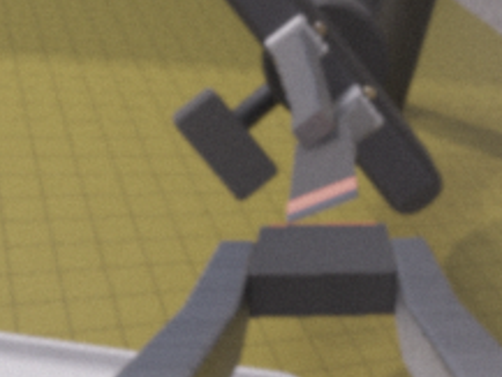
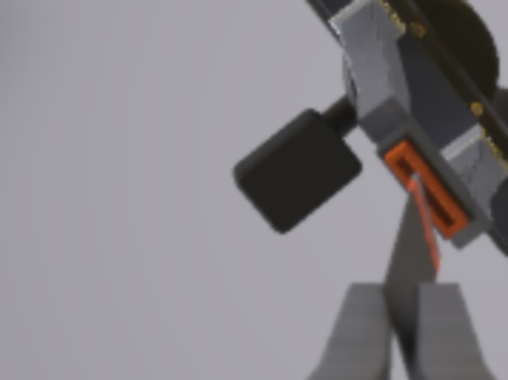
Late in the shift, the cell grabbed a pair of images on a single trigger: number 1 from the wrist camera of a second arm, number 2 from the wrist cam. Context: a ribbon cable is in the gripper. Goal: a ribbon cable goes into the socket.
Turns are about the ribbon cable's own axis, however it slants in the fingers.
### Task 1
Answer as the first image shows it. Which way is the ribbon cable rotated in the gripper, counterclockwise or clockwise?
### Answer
clockwise
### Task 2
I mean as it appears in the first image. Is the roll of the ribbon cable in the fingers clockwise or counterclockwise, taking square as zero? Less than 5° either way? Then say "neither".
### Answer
clockwise
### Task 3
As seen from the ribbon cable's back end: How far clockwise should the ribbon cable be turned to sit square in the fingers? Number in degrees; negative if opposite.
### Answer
+15.4
